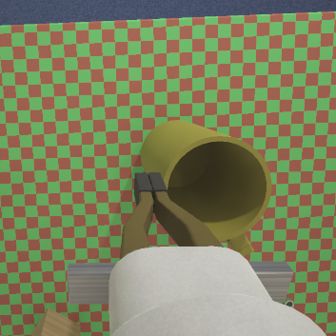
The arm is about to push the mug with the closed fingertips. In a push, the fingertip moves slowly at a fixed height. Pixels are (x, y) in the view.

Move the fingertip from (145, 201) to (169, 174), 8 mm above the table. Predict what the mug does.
It slides along with almost no turn.
